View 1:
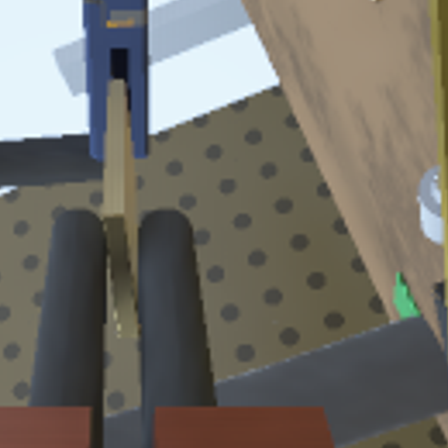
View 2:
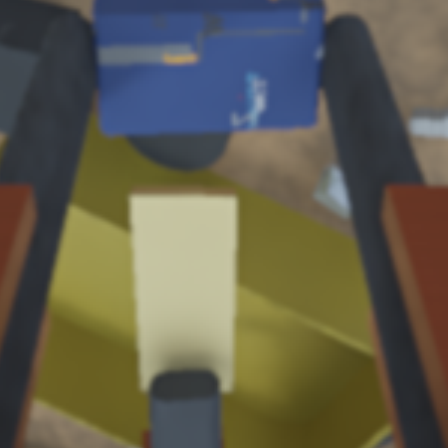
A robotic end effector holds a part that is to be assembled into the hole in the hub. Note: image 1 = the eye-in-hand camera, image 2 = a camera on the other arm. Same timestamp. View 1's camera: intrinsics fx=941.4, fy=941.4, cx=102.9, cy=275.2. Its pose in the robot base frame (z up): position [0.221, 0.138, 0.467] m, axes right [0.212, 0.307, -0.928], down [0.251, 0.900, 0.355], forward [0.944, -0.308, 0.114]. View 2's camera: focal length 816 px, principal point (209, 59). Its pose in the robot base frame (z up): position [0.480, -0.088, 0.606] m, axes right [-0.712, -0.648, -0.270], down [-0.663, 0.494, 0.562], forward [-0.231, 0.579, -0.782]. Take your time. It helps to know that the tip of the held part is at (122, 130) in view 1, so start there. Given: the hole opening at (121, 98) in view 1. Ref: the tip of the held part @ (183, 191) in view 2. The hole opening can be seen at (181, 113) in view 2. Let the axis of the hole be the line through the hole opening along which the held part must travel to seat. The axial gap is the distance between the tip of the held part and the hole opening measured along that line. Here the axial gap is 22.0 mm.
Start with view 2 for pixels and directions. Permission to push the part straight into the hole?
Not yet. Turn the part 5° clockwise, as seen from its rear end. Then push it straight in.
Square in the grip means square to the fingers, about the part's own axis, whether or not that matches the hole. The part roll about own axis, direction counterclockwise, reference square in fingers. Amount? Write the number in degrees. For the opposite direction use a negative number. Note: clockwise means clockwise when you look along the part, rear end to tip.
6
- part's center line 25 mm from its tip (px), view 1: (122, 174)
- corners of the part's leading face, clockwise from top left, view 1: (108, 80), (124, 78), (135, 177), (120, 178)
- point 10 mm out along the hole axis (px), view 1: (121, 112)
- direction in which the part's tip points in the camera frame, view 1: [0.02, -0.51, 0.86]
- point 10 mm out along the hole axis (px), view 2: (182, 150)
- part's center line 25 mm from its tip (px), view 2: (185, 270)
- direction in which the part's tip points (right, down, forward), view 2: [0.00, -0.87, -0.50]
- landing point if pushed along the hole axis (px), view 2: (182, 112)
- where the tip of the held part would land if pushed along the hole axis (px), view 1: (122, 97)
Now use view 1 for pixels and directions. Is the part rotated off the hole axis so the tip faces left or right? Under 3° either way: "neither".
neither
